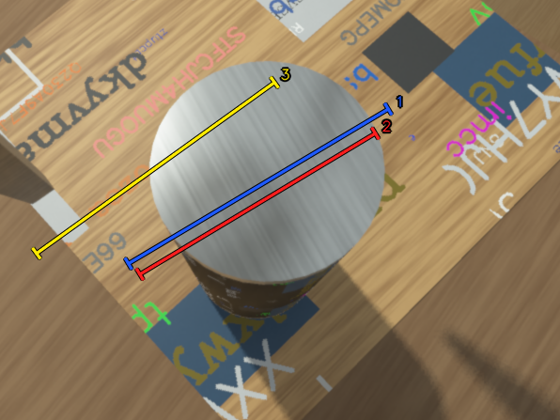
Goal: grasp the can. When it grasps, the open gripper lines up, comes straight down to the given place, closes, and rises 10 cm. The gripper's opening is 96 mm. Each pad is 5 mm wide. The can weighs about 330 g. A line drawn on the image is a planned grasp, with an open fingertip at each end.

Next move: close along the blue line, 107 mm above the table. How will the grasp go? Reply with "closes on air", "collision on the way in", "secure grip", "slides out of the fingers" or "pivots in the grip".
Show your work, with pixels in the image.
Open fingertips: [128, 263] and [388, 109]
Way in: clear.
The fingers overlap it by 15 mm from their tips.
Width at the pads: 65 mm
Once gripped, the pads press on it head-on.
Weight: about 330 g
Center of mass: [259, 226], 1 mm horizontally from the middle of where it's gripped
The pads can hold that.
Answer: secure grip
